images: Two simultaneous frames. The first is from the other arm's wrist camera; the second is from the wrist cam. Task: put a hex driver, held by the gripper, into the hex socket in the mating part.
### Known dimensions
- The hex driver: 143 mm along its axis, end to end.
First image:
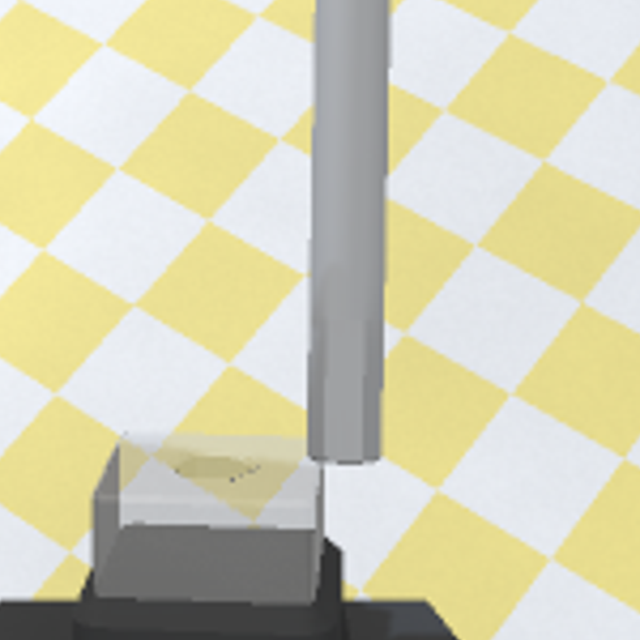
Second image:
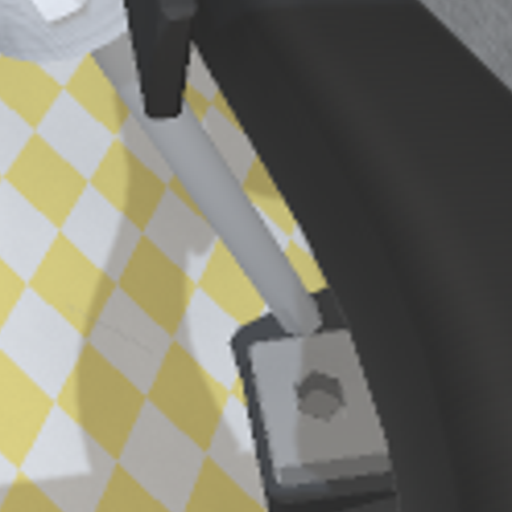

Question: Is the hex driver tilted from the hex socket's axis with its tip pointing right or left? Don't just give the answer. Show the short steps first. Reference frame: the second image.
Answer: Tip at [302, 319]
50 mm back along its center line: [178, 134]
If it were straight, that would be at [284, 110]
The difference has a component of 108.1 px left
At about 9.96 px/mm, that's 108.1 / 9.96 = 10.9 mm
Its rear end leans asin(10.9 / 50) = 13° that way, so its tip points right
=> Right
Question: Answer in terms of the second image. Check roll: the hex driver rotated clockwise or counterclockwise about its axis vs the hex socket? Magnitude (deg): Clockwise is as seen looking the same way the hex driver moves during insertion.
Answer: 0°
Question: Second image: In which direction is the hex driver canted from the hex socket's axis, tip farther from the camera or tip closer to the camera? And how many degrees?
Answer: 2° farther
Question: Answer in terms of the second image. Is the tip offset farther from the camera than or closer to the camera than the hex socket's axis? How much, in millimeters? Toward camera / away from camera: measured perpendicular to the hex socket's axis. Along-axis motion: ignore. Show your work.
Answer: The second image: tip at [302, 319], hex socket at [319, 393]
The first image: tip at [343, 461], hex socket at [212, 464]
Let g be the gap along the axis, d the offset away from the second image's camera, and s the offset to the right in the second image
s ≈ -1.4 mm
In the second image it looks 8.7 mm out along the axis: 0.36 g + 0.93 d + 0.01 s = 8.7
In the first image it looks 0.2 mm out along the axis: 0.95 g - 0.09 d - 0.31 s = 0.2
Solving: g = 0.6 mm, d = 9.1 mm
=> 9.1 mm farther
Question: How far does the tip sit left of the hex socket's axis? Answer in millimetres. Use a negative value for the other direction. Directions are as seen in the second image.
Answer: 1.4
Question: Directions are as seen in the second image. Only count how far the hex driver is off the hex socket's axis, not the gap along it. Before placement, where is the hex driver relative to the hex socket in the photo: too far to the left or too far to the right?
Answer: It's too far to the left.
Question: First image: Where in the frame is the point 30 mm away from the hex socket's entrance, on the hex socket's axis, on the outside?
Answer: [210, 38]
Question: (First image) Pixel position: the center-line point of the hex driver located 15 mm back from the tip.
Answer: [347, 246]
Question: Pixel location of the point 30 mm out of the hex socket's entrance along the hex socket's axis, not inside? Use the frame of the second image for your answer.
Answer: [311, 285]
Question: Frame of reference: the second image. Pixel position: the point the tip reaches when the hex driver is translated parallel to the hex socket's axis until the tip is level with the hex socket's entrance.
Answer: [302, 321]
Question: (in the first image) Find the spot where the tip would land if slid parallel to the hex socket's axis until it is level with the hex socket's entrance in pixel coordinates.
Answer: [343, 469]
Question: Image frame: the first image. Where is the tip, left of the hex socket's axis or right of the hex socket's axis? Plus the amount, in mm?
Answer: 9.2 mm right
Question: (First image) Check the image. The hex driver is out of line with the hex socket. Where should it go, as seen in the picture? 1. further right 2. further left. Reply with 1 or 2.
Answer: 2
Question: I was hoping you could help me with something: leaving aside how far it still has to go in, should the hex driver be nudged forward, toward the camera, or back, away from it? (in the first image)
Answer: back
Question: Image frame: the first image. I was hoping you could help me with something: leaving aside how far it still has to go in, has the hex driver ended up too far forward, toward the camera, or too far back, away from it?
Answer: forward
